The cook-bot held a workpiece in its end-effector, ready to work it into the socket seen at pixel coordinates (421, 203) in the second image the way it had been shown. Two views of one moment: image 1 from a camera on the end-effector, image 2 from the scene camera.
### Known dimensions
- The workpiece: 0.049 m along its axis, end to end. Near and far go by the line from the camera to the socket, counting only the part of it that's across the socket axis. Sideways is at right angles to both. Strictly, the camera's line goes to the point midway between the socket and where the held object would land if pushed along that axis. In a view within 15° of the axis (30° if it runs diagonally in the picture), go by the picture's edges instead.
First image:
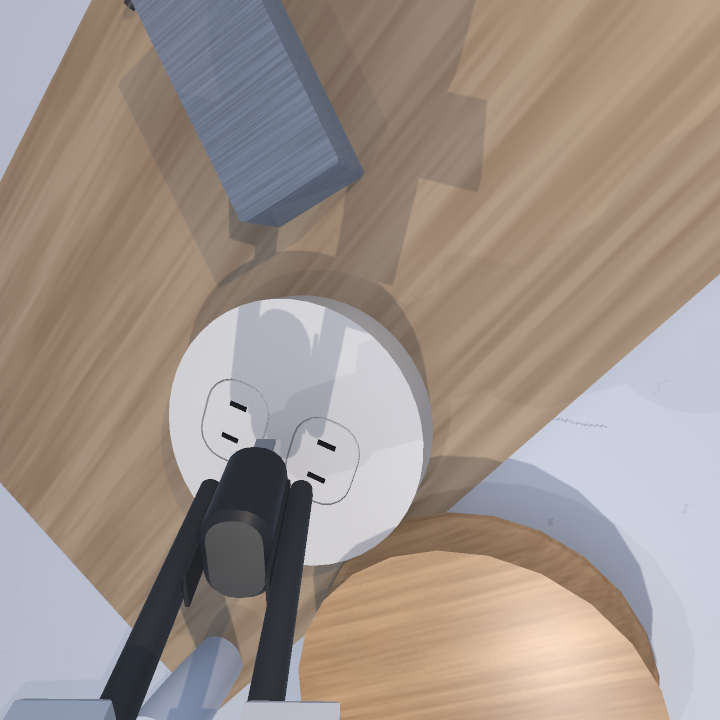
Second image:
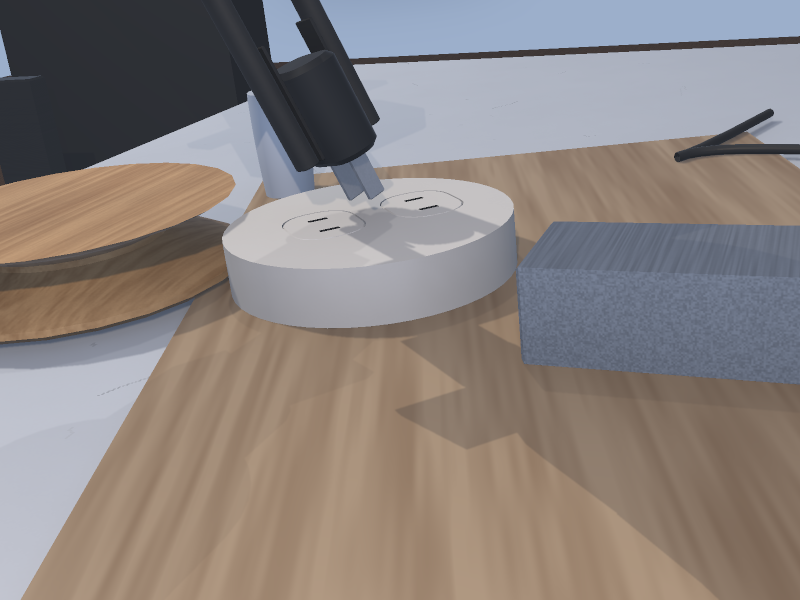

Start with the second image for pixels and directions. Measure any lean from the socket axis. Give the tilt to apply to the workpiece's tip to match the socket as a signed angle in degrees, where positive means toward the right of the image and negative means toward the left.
-21°
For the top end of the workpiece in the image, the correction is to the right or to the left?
right
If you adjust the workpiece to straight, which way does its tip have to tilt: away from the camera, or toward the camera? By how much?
Toward the camera, 2 degrees
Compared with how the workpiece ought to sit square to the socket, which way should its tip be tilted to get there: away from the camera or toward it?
Toward it
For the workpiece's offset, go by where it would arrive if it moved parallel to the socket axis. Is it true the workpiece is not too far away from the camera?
Yes
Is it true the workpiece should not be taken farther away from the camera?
No
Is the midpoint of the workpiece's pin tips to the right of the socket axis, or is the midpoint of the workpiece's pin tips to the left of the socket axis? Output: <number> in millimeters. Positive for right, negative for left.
-17.9
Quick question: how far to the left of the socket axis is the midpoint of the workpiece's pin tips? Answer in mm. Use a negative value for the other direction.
+17.9
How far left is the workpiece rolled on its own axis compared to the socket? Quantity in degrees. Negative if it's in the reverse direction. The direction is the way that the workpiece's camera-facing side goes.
-16
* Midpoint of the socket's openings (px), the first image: [234, 422]
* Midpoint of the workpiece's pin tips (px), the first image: [267, 456]
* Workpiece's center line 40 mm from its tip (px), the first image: [242, 537]
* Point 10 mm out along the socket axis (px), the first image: [218, 430]
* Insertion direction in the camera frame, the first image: [0.30, -0.18, 0.94]
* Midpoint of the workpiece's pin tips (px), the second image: [366, 195]
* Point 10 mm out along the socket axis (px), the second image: [418, 174]
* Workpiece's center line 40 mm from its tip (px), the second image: [309, 88]
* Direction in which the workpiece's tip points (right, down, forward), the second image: [0.45, 0.82, 0.36]
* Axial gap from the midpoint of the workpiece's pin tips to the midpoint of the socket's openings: 5.5 mm
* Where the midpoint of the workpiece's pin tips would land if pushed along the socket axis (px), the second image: [368, 211]
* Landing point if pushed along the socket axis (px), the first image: [274, 450]
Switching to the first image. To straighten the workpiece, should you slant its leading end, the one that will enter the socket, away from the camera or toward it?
toward
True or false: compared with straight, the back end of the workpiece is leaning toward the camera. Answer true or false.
true
